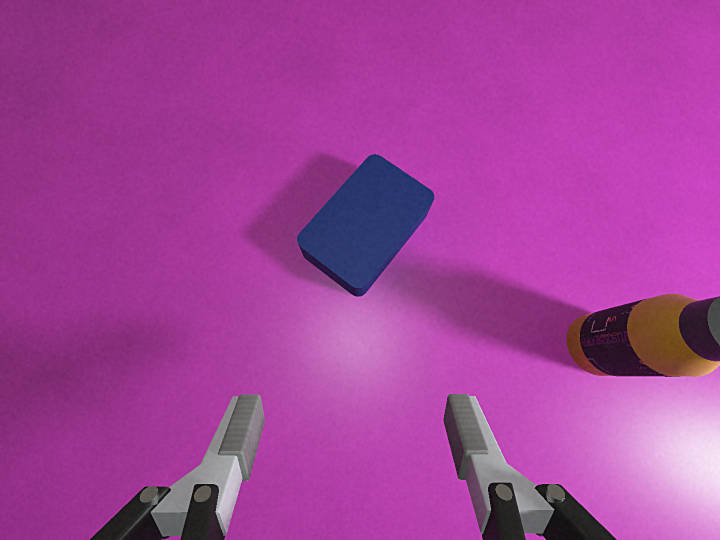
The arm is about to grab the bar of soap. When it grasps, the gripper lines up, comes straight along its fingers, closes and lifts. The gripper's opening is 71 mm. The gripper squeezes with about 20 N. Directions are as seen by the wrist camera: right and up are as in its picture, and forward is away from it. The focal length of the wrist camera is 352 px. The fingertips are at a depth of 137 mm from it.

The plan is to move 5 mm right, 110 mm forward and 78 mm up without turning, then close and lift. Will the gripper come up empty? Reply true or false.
true

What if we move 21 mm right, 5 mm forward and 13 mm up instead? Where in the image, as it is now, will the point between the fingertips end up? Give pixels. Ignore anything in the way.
(405, 371)

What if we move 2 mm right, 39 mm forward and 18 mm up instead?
(358, 341)

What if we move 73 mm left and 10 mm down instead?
(167, 434)

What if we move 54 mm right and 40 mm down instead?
(493, 510)
